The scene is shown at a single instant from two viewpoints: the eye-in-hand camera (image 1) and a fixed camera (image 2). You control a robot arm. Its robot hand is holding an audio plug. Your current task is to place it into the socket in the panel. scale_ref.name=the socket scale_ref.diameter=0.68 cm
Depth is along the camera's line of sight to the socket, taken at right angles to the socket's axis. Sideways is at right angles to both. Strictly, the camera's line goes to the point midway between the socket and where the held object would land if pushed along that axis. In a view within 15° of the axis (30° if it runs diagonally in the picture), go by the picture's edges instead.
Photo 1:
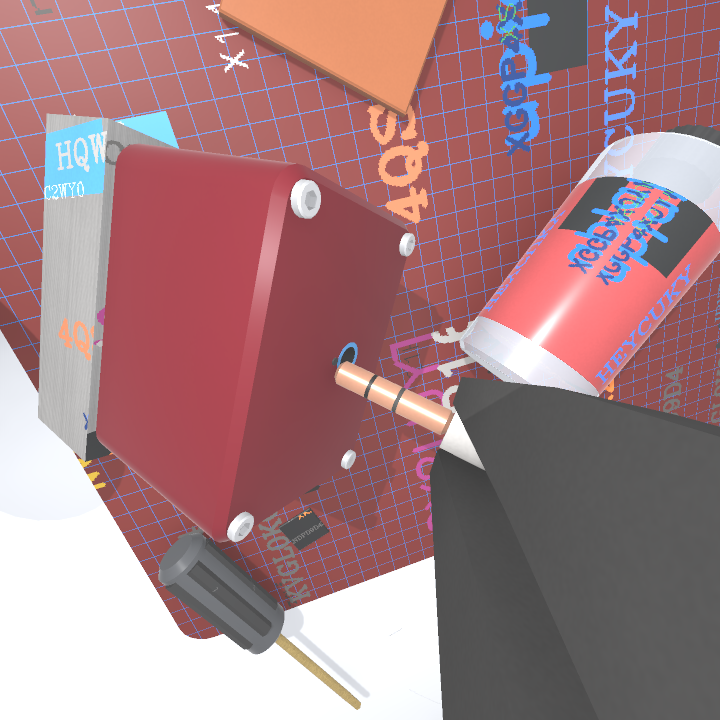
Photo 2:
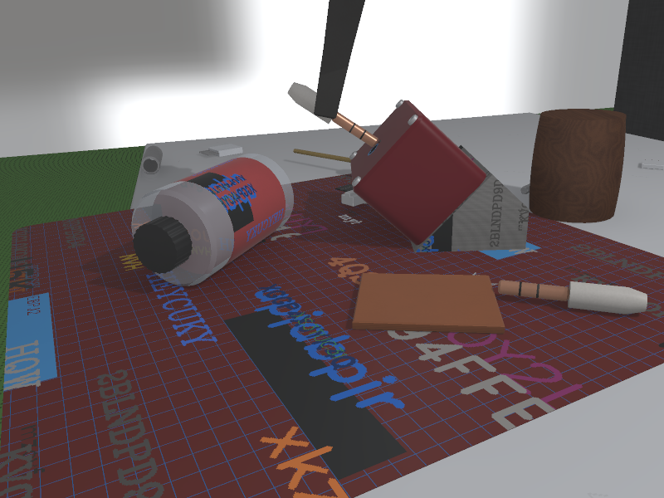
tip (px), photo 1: [339, 371]
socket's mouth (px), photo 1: [347, 358]
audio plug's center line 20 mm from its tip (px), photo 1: [410, 405]
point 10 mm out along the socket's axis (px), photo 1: [380, 372]
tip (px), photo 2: [376, 143]
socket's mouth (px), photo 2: [373, 149]
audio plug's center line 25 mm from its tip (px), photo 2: [340, 120]
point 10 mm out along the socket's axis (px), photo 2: [360, 138]
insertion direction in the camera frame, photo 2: [0.75, 0.62, 0.23]
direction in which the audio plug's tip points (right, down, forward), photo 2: [0.84, 0.53, 0.09]
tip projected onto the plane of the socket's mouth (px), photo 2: [376, 144]
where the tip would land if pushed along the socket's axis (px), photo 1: [337, 370]

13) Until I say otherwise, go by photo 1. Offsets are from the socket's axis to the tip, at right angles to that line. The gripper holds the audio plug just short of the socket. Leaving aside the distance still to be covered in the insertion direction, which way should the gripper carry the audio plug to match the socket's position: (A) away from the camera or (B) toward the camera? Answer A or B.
A

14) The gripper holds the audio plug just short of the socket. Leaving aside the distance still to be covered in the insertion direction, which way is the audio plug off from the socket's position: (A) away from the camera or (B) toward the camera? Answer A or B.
B

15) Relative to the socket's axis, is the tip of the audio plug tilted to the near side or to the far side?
near side

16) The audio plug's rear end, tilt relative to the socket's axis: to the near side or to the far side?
far side

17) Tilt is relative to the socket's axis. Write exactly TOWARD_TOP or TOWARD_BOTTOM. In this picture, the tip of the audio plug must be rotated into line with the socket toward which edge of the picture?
TOWARD_BOTTOM

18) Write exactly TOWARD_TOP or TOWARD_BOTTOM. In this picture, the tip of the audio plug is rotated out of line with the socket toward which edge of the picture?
TOWARD_TOP

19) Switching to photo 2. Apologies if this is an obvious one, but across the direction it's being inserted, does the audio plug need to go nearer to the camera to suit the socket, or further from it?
nearer

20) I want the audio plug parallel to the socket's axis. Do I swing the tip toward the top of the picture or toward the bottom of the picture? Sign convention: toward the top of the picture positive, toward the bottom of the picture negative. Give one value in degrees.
-9
